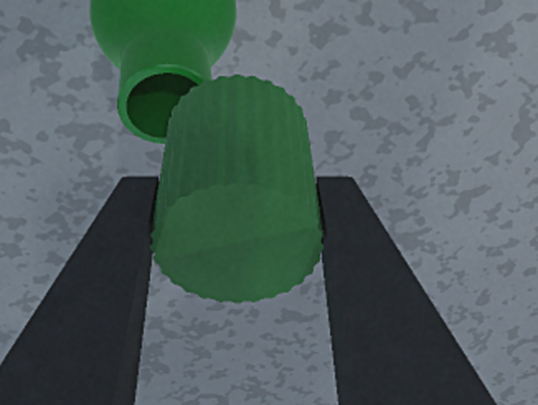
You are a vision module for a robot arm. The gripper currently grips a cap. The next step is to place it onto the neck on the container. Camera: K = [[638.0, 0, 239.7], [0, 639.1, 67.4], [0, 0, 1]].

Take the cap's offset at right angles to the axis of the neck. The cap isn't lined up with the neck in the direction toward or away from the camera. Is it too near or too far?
Too far
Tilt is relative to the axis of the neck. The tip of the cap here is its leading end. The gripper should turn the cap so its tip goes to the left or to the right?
So the tip goes to the left.
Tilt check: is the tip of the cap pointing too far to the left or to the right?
right
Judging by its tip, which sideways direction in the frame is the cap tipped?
Right
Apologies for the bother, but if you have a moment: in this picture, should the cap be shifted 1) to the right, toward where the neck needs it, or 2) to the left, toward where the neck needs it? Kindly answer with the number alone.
2
